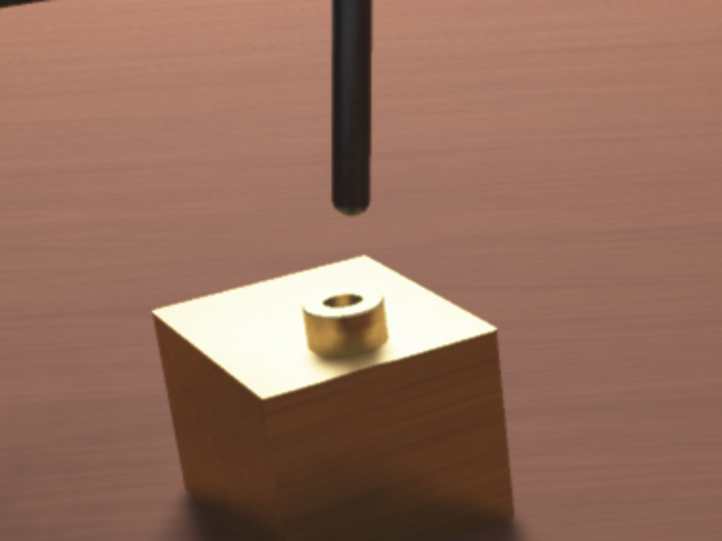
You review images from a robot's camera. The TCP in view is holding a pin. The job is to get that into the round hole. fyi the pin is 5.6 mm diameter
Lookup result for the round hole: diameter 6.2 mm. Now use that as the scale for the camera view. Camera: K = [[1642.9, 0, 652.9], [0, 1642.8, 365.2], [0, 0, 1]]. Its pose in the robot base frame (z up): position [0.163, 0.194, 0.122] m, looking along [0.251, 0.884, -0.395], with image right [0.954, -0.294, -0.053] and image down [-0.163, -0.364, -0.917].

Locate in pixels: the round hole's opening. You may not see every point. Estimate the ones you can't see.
x=342, y=300
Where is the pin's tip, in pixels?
x=350, y=216
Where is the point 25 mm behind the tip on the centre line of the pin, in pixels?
x=351, y=42
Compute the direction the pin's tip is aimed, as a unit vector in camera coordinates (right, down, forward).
[-0.06, 0.96, 0.28]
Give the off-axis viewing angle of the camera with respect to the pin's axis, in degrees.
78°
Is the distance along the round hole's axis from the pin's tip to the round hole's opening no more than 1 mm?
No
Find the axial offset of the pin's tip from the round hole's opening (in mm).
11.8 mm
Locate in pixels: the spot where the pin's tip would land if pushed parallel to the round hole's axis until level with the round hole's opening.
x=360, y=292
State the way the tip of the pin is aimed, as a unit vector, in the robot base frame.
[-0.14, -0.08, -0.99]
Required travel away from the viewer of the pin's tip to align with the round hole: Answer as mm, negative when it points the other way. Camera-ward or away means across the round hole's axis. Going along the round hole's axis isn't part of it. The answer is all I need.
-2.5
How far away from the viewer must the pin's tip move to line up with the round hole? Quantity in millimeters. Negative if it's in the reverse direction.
-2.5
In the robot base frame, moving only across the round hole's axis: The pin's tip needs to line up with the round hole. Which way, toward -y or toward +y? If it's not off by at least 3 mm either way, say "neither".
neither
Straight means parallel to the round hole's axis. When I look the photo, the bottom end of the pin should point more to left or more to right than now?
right
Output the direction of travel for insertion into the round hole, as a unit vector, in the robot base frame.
[0.00, 0.00, -1.00]
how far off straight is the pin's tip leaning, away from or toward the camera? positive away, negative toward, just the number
-5°
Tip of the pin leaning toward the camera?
Yes
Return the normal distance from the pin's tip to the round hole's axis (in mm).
3.8 mm
